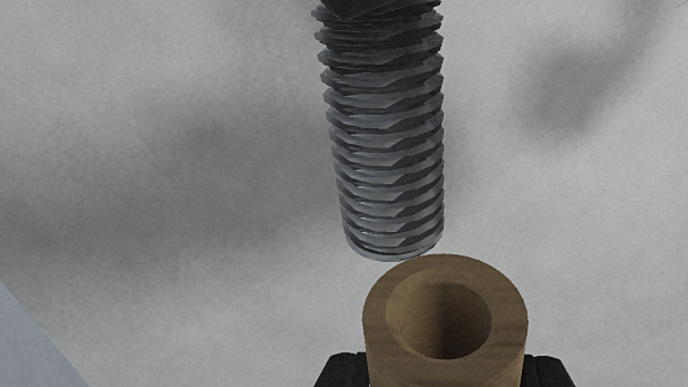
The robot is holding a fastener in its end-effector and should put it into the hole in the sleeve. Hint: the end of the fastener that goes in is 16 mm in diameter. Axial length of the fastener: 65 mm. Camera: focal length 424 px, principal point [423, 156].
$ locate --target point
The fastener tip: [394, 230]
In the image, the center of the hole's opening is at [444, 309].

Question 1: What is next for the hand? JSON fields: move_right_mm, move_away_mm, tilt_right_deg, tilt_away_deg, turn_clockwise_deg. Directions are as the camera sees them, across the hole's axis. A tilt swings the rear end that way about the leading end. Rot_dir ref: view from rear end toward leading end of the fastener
{"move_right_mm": 8.0, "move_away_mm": 0.7, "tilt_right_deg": 1, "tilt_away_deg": 0, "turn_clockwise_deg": 0}

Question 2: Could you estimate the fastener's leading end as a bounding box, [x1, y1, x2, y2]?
[348, 203, 440, 262]

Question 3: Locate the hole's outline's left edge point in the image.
[396, 311]

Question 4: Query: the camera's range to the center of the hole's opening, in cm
8.2 cm

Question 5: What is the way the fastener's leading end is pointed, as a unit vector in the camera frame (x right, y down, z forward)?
[0.03, 0.88, 0.48]

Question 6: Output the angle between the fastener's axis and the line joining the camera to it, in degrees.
51

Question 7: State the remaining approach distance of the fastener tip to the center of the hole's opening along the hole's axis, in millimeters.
19.1 mm

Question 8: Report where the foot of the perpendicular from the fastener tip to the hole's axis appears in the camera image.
[445, 225]

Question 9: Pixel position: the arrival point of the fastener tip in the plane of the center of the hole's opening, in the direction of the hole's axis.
[400, 314]

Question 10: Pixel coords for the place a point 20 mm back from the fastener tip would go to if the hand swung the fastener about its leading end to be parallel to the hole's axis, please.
[387, 112]

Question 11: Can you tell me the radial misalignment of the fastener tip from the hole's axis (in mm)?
8.0
